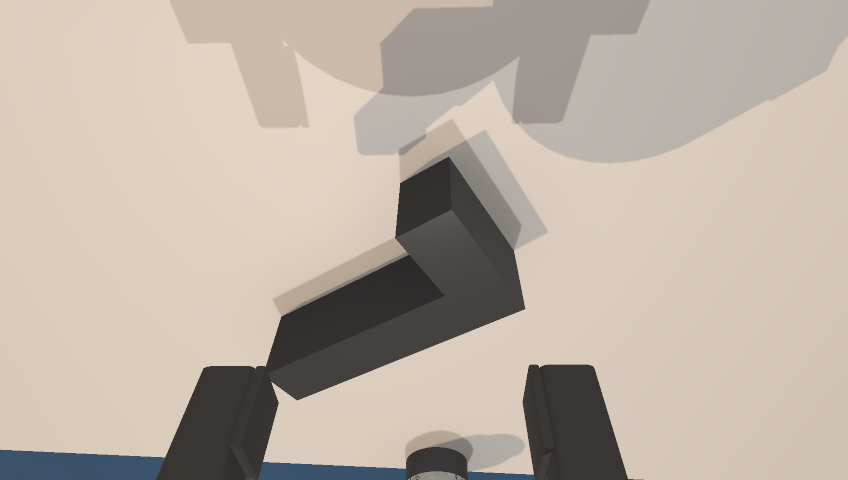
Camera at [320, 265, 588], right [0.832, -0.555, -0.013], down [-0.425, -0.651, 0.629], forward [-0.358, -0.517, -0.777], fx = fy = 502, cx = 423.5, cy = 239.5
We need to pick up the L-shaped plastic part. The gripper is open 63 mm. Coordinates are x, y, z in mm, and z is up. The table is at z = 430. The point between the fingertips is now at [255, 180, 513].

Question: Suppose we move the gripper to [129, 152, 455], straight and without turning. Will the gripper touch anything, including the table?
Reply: Yes

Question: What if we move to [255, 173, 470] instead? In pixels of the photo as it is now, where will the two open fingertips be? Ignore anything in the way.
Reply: [320, 282] and [515, 280]

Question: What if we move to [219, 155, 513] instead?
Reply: [247, 463] and [456, 463]

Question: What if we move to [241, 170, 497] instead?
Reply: [278, 369] and [492, 368]

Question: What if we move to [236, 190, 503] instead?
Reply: [207, 355] and [441, 354]
